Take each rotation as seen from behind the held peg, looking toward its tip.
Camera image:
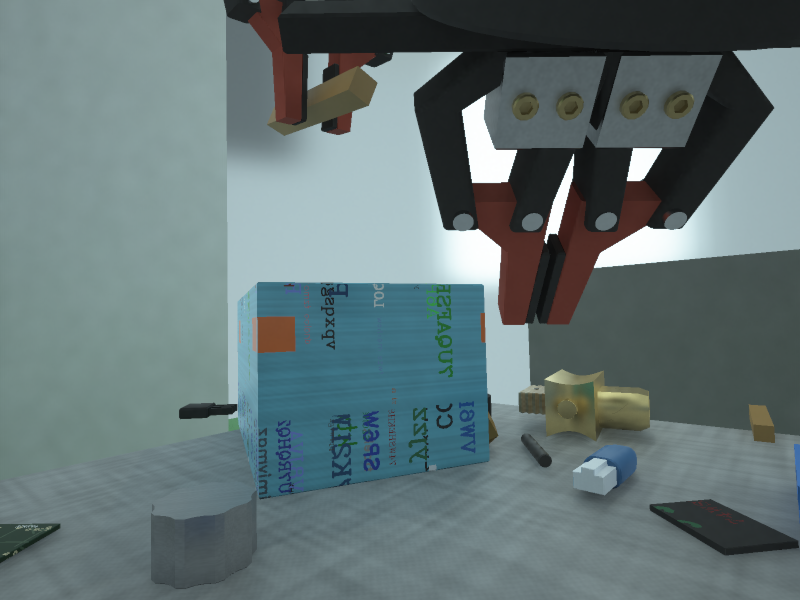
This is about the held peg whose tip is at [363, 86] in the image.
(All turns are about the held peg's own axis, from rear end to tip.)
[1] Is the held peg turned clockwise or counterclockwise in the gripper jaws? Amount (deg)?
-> Counterclockwise, 22°
